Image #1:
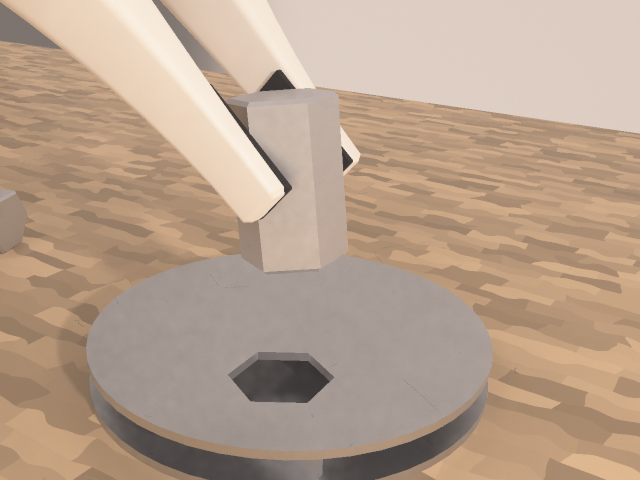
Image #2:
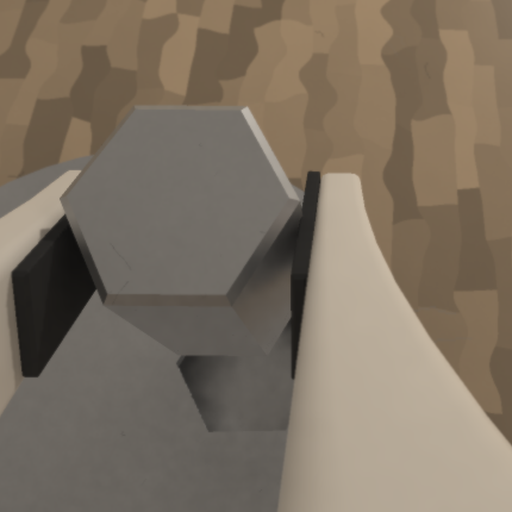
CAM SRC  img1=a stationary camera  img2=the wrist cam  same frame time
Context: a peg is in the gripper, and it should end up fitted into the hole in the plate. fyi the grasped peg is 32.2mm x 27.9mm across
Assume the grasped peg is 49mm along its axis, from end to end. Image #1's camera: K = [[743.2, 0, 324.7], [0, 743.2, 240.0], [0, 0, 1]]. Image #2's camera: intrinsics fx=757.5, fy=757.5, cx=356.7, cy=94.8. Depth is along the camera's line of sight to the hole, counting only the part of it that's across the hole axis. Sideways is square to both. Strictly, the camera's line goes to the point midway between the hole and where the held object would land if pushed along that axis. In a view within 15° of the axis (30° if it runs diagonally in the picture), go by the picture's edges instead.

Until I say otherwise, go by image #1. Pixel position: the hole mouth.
(281, 375)
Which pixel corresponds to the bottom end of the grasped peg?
(295, 258)
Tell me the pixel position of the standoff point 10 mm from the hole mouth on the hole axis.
(281, 348)
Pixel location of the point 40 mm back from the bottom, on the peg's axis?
(283, 125)
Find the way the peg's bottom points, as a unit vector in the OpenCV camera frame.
[0.07, 0.95, 0.30]
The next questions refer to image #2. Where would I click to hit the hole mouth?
(250, 361)
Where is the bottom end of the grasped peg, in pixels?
(229, 279)
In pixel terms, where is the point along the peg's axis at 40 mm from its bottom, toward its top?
(190, 216)
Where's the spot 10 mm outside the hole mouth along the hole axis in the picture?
(245, 350)
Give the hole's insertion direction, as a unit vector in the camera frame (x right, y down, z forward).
[-0.02, 0.55, 0.83]
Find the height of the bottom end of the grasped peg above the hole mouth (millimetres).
42.5 mm
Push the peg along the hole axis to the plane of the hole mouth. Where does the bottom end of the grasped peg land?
(252, 342)
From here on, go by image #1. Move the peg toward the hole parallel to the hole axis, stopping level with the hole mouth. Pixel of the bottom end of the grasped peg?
(292, 380)
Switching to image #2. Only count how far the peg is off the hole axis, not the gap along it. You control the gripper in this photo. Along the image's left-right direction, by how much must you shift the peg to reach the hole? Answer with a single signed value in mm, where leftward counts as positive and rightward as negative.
+1.9 mm
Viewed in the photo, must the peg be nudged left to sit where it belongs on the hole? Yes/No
Yes
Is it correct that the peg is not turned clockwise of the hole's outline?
No
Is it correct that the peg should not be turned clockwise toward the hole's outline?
Yes
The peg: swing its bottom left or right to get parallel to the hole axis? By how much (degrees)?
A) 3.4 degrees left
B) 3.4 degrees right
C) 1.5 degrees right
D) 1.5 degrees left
A
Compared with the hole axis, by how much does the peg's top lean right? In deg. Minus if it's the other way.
-3.4
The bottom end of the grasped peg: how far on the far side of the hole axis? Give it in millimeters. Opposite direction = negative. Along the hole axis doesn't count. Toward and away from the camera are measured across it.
4.0
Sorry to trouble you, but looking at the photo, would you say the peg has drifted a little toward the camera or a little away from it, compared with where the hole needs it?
away
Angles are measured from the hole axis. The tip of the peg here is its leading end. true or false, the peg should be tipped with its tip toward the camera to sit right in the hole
true
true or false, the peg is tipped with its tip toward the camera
false
